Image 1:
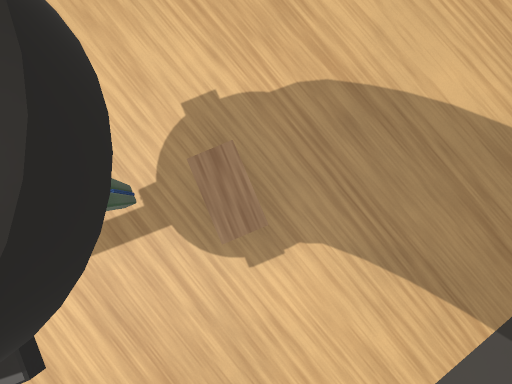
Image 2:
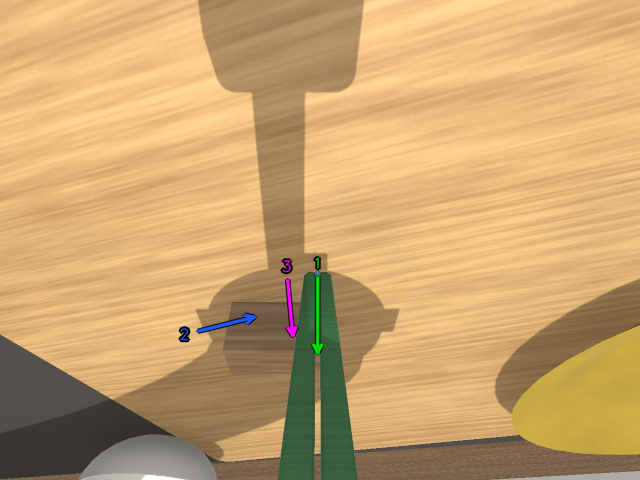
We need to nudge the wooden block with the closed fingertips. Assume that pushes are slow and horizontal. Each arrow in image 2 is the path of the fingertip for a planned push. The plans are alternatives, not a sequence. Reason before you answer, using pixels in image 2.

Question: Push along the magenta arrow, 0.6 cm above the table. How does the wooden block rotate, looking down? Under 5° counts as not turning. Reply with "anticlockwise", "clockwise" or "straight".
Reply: Center of mass: [278, 338]
Path: [287, 280] to [292, 335]
Looking along the push, its line passes 0.6 cm left of the center of mass.
Pushing on the left turns it clockwise.
Answer: clockwise

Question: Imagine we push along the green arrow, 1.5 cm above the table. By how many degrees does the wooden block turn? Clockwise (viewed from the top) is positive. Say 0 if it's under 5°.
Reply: Center of mass: [278, 338]
Path: [317, 277] to [317, 352]
Looking along the push, its line passes 1.9 cm left of the center of mass.
Pushing on the left turns it clockwise.
Answer: 47
